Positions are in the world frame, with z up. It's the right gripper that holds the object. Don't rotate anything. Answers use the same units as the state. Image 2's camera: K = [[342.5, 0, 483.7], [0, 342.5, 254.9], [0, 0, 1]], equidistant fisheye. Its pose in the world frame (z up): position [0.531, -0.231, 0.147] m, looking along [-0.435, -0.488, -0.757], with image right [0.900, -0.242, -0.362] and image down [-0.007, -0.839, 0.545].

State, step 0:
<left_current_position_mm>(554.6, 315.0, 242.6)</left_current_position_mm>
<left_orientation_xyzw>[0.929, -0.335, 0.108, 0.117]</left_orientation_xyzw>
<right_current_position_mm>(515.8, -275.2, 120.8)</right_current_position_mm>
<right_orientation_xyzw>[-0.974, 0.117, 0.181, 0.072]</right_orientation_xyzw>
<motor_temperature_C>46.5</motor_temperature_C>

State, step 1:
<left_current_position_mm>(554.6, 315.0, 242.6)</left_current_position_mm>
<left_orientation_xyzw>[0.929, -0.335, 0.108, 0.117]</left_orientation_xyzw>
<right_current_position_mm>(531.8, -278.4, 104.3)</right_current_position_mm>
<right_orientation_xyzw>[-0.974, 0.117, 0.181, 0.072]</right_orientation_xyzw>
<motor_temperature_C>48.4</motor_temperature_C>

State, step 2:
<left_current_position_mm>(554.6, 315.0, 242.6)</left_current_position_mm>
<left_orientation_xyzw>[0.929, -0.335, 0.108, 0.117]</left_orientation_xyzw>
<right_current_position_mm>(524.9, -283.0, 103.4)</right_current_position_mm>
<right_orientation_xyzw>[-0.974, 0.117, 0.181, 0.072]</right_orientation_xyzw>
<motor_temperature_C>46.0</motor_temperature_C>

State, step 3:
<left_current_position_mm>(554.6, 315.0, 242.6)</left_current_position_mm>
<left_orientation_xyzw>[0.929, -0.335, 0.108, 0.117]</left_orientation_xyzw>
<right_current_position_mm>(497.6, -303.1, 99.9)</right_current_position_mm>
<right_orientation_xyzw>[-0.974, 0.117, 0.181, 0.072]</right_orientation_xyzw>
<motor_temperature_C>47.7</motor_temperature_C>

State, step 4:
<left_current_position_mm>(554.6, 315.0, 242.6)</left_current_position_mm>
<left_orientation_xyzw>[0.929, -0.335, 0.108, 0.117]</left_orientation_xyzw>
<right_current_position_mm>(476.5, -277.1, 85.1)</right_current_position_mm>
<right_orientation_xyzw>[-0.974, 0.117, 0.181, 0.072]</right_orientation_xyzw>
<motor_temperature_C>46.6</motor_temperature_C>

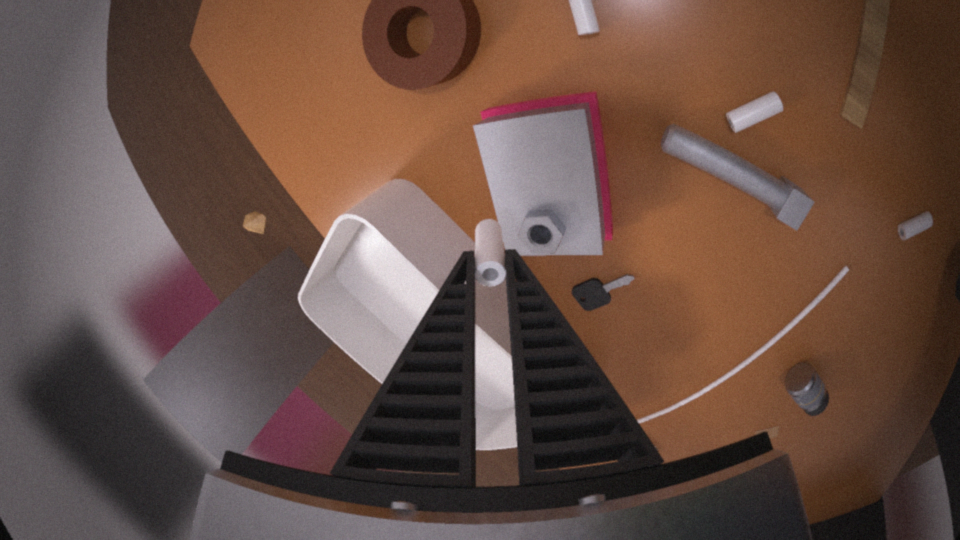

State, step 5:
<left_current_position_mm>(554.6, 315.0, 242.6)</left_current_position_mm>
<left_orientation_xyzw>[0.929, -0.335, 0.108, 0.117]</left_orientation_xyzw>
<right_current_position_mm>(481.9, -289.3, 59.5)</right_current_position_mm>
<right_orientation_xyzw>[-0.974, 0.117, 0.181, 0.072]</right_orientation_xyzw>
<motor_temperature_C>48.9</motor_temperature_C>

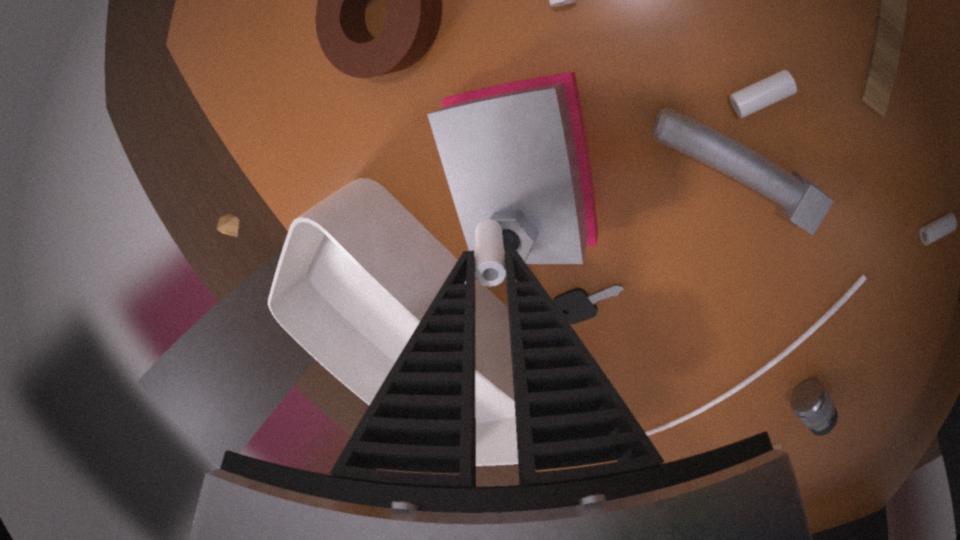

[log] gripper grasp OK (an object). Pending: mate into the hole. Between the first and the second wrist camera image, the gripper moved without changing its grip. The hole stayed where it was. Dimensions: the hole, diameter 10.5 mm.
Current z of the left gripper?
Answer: 242.6
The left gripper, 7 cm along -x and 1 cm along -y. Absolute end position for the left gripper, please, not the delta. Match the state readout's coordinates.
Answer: (484.6, 305.0, 242.6)
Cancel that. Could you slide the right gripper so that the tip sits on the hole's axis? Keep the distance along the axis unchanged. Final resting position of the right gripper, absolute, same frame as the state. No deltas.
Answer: (487.3, -295.9, 59.5)
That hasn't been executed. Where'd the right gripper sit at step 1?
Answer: (531.8, -278.4, 104.3)
